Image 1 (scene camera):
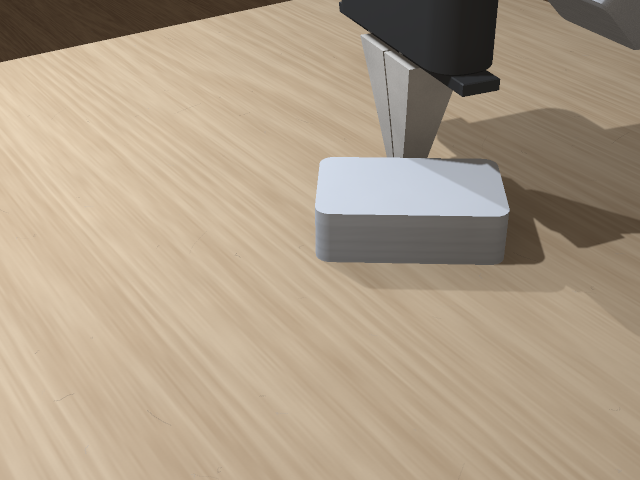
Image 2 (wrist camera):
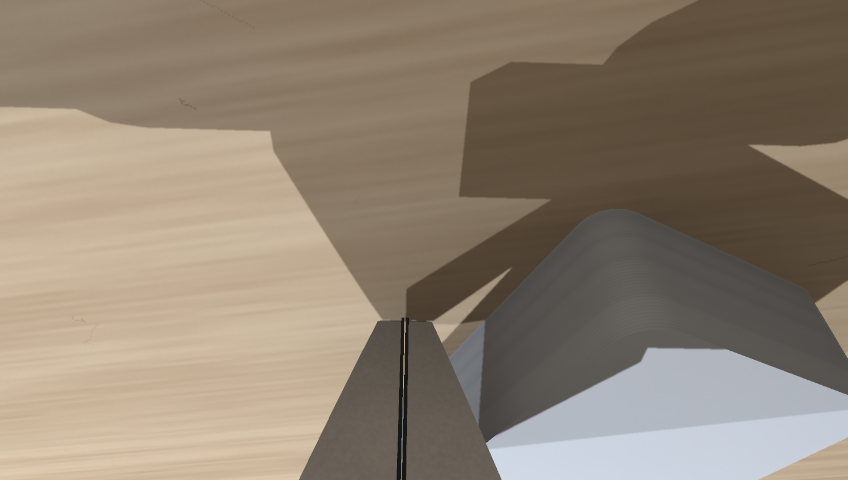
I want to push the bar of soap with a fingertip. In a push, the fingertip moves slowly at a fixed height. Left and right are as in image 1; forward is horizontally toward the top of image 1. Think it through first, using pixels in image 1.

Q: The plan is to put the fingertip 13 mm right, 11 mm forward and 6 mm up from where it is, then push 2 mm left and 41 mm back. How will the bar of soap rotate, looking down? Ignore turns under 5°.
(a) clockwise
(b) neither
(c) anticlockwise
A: Center of mass: (408, 208)
Path: (427, 161) to (431, 198)
Looking along the push, its line passes 12 mm left of the center of mass.
Pushing on the left turns it clockwise.
Answer: a
